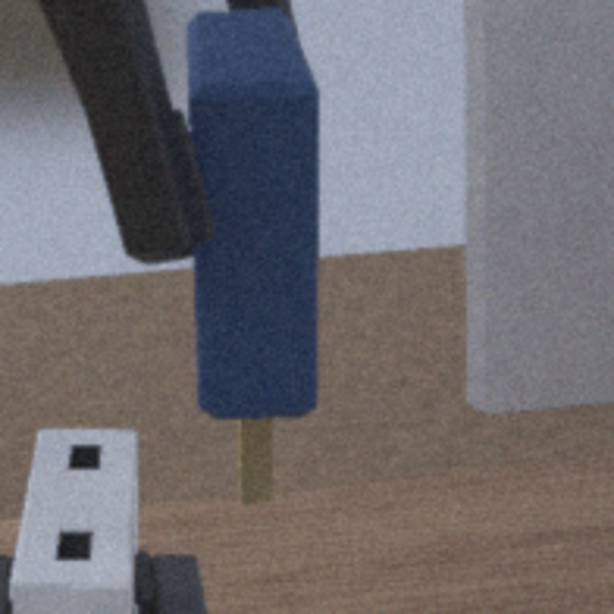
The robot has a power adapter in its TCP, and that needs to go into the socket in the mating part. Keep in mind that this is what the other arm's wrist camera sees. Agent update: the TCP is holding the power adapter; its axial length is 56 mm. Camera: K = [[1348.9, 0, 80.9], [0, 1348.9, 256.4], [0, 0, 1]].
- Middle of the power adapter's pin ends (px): (251, 451)
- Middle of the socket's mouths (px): (80, 498)
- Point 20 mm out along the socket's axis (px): (78, 365)
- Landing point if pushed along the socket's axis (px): (250, 487)
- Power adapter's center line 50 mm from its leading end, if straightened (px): (266, 90)
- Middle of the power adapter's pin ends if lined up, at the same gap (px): (79, 462)
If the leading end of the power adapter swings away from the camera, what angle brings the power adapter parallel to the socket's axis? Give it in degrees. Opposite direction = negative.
+1
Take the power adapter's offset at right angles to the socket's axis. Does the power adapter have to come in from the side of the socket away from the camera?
Yes
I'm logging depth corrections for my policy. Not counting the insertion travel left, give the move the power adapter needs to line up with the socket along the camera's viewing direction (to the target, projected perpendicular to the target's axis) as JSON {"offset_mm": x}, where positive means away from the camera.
{"offset_mm": -4}
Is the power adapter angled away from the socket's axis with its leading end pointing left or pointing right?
Right
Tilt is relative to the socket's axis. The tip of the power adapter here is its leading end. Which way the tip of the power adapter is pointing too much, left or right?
It points too much to the right.
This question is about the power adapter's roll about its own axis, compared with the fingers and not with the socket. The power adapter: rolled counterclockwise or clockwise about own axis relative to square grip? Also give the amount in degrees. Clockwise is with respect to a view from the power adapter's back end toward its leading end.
Counterclockwise, 17°
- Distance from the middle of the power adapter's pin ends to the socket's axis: 23 mm
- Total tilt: 3°
